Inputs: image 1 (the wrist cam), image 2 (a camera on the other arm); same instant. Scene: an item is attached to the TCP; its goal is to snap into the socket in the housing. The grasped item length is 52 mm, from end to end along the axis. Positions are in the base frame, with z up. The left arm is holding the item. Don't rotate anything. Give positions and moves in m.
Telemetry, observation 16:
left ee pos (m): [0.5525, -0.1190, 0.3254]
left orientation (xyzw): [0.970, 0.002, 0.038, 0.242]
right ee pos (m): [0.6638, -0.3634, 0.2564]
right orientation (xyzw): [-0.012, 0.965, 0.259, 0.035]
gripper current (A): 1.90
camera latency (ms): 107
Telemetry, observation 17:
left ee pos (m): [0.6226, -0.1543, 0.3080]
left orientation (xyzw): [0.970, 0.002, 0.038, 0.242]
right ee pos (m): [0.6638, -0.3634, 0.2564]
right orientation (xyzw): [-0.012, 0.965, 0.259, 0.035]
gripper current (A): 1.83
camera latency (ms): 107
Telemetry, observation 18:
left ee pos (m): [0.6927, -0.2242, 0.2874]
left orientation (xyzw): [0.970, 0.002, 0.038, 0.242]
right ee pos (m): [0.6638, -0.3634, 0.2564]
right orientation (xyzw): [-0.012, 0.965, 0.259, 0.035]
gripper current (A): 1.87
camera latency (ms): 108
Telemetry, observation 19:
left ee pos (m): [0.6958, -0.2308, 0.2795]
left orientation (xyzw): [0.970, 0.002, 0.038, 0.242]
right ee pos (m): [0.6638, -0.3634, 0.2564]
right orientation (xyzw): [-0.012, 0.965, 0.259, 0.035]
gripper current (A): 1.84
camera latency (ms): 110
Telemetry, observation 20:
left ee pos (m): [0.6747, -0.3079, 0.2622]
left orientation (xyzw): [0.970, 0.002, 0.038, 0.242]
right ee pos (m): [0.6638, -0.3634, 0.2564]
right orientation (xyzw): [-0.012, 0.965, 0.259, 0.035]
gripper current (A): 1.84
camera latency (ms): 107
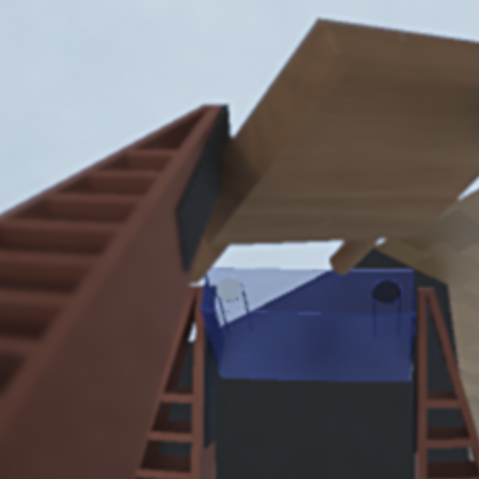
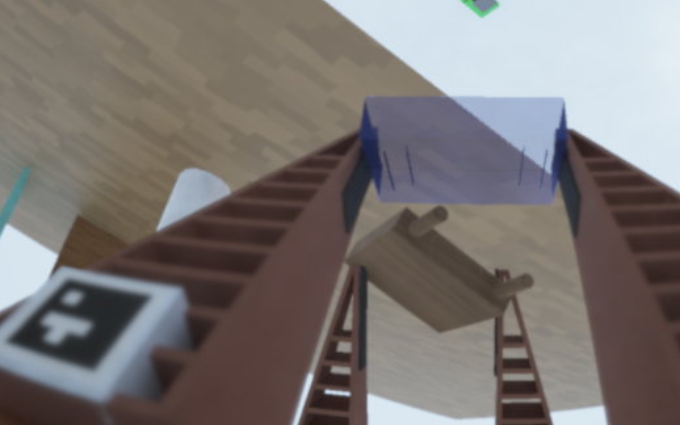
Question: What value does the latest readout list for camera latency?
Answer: 107 ms
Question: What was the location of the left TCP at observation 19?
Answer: [0.6958, -0.2308, 0.2795]
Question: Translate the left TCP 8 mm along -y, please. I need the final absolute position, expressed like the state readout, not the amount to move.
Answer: [0.6747, -0.3159, 0.2622]
